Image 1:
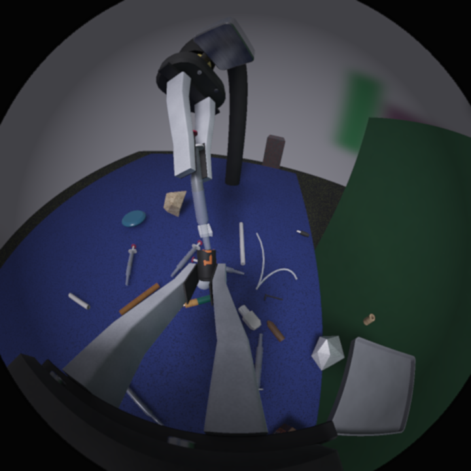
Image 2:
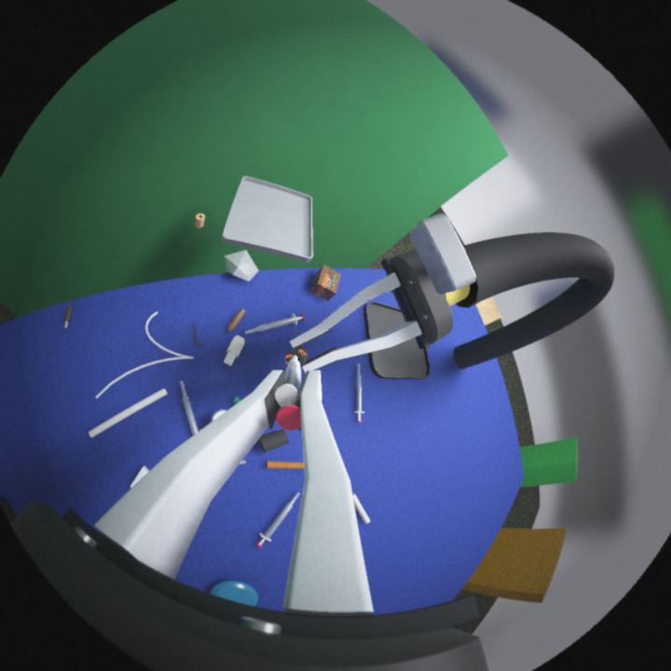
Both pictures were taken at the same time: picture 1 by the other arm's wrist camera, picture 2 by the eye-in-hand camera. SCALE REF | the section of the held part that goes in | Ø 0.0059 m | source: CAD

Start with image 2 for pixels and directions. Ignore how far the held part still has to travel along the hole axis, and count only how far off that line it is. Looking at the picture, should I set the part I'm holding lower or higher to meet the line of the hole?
lower
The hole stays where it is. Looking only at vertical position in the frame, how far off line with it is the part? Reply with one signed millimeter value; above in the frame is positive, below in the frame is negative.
+1.6 mm
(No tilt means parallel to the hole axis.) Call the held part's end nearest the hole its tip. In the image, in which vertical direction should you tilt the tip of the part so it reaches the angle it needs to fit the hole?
Down
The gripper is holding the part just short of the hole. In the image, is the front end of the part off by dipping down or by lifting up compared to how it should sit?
up
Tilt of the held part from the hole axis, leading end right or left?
Left
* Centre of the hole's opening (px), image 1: (206, 250)
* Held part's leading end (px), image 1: (208, 249)
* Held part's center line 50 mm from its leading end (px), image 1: (197, 186)
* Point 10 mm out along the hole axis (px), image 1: (206, 237)
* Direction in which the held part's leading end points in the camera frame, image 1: [0.16, 0.98, 0.13]
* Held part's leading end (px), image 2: (294, 358)
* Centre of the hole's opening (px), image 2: (294, 359)
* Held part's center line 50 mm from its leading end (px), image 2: (292, 378)
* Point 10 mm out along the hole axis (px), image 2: (291, 362)
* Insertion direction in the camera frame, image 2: [0.01, -0.11, 0.99]
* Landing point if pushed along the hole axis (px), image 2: (294, 358)
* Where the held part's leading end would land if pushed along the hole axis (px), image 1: (208, 250)
